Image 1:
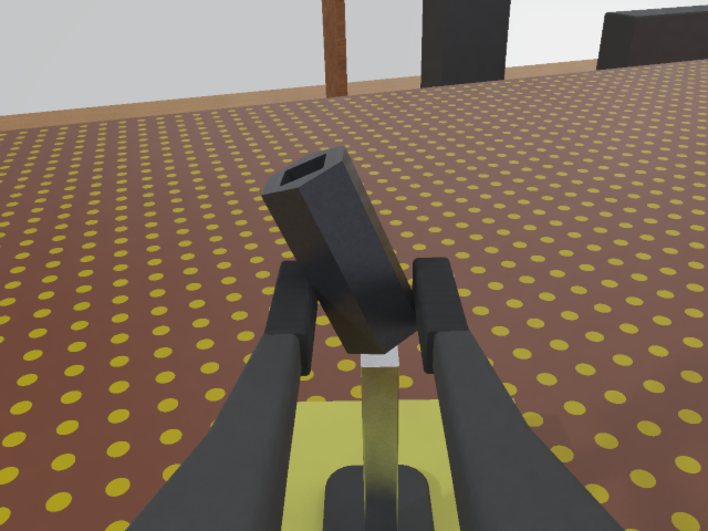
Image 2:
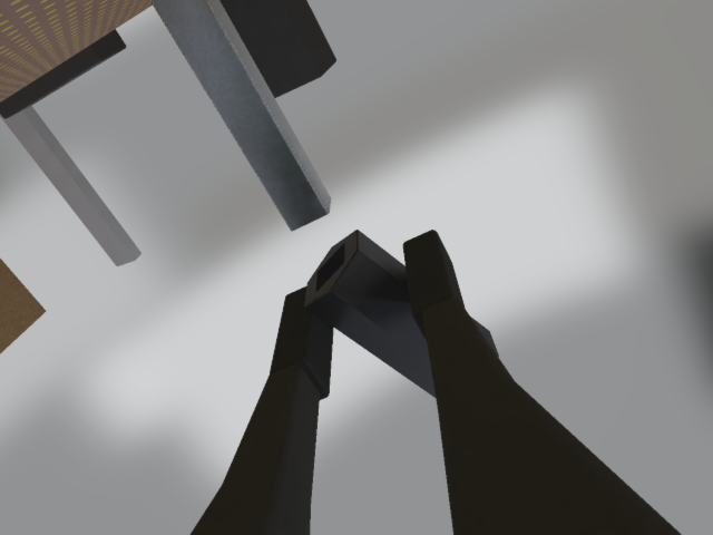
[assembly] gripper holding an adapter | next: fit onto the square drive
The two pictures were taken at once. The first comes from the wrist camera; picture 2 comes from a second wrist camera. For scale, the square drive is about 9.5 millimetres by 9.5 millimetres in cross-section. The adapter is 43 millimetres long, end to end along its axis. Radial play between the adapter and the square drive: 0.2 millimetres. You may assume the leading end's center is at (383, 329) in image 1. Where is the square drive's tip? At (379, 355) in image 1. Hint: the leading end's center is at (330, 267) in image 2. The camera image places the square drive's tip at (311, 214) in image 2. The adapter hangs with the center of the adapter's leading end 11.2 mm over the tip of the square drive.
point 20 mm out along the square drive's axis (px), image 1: (378, 286)
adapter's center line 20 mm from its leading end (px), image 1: (348, 259)
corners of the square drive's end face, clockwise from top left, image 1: (360, 344), (397, 343), (399, 366), (360, 367)
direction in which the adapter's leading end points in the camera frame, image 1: [0.41, 0.81, 0.41]
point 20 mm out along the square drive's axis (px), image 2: (352, 285)
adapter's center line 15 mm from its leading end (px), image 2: (381, 304)
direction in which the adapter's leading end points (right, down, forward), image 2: [-0.76, -0.57, -0.31]
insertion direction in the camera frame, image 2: [-0.45, -0.79, -0.41]
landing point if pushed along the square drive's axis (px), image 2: (305, 225)
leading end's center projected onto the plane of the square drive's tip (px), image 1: (384, 367)
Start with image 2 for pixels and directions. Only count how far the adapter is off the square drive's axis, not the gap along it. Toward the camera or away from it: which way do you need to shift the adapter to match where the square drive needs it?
Away
